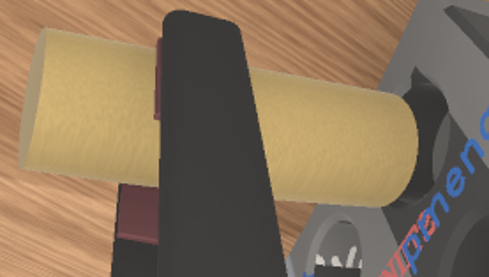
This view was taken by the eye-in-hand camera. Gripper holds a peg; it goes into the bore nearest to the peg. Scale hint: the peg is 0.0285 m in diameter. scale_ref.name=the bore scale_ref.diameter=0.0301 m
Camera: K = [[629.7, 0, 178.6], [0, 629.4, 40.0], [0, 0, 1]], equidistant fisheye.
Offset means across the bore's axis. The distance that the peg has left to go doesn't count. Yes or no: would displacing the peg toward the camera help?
Yes
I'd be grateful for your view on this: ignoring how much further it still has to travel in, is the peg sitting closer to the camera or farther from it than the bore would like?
farther
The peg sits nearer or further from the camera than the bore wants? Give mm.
Further, 2.9 mm.
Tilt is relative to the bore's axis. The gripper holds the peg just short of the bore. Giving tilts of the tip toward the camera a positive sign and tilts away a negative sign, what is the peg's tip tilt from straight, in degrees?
-7.4°
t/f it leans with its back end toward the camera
true
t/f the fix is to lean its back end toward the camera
false
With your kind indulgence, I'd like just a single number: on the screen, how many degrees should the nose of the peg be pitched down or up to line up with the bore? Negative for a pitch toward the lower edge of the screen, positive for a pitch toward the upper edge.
-2.2°
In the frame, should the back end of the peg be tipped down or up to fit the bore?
up
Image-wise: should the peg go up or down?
Up
